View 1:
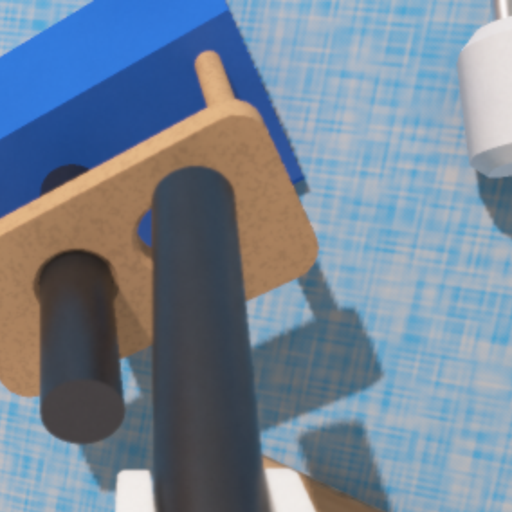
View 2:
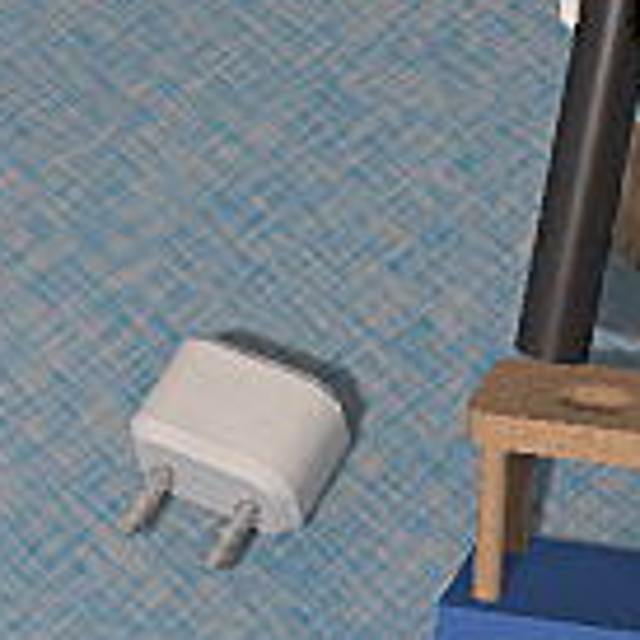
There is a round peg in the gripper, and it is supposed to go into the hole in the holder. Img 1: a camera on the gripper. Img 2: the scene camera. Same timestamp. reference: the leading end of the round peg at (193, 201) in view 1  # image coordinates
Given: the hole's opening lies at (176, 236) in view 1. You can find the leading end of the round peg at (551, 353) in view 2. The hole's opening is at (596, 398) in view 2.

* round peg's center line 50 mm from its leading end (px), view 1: (205, 432)
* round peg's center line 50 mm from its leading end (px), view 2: (604, 76)
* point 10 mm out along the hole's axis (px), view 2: (599, 344)
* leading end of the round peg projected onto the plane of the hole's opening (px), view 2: (547, 411)
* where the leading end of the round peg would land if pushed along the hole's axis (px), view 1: (185, 171)

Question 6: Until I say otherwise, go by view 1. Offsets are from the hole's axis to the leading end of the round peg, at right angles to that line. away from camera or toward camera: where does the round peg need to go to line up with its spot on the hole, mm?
away from camera, 11.8 mm

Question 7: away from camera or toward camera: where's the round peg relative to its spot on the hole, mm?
toward camera, 11.8 mm

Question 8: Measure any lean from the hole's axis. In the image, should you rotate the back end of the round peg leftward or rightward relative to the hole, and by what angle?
Rightward, 6°

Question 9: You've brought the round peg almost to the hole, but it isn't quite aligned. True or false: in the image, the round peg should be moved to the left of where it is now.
True

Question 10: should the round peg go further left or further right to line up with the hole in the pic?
further left

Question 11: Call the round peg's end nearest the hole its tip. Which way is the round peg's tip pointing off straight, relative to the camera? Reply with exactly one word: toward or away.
toward

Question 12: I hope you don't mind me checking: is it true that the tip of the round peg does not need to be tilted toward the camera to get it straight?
Yes

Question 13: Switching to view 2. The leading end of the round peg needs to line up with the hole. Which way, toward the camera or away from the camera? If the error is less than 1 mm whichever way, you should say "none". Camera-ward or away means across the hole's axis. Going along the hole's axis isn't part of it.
away

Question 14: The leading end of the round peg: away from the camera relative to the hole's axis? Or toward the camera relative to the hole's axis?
toward

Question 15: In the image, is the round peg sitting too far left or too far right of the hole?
Left

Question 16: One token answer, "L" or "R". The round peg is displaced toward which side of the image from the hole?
L
